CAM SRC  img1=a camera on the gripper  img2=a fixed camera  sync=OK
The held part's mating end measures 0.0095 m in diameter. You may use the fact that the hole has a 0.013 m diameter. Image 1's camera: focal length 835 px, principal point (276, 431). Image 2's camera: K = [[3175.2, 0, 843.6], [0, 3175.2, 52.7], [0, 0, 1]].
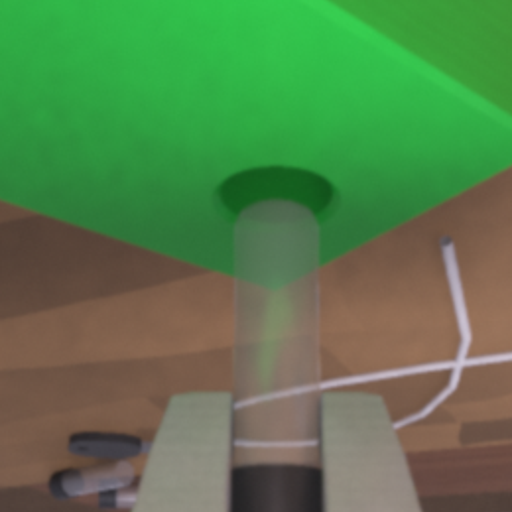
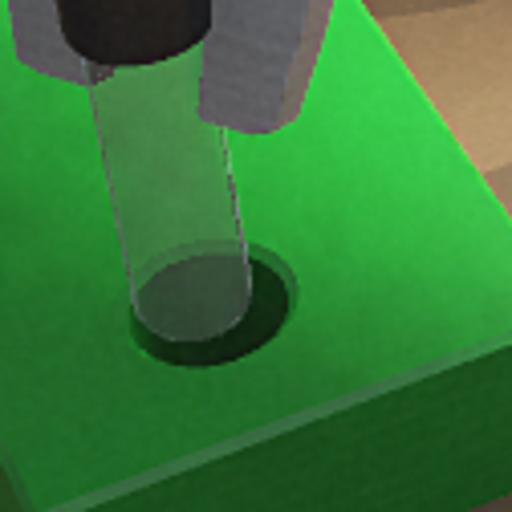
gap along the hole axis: 1.3 mm
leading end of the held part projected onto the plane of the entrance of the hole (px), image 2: (197, 314)
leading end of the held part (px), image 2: (194, 303)
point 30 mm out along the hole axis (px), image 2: (153, 20)
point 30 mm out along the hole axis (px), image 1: (276, 456)
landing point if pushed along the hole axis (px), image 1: (276, 209)
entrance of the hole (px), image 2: (207, 301)

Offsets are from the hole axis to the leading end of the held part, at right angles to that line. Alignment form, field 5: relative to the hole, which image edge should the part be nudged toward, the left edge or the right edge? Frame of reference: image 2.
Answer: Right edge

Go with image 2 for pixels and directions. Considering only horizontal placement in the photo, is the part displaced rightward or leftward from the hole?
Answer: It's displaced leftward.

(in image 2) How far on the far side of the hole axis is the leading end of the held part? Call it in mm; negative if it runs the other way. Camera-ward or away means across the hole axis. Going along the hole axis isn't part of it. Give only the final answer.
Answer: -1.3

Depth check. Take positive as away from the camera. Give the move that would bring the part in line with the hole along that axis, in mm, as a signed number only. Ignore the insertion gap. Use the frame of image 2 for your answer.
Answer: +1.3
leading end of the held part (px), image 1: (276, 219)
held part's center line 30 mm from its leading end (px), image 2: (139, 20)

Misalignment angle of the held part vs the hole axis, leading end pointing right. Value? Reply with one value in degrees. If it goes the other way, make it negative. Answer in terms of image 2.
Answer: 0
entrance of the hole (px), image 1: (276, 202)

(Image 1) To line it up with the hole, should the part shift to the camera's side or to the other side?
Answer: the camera's side

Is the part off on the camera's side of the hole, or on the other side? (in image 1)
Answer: the other side
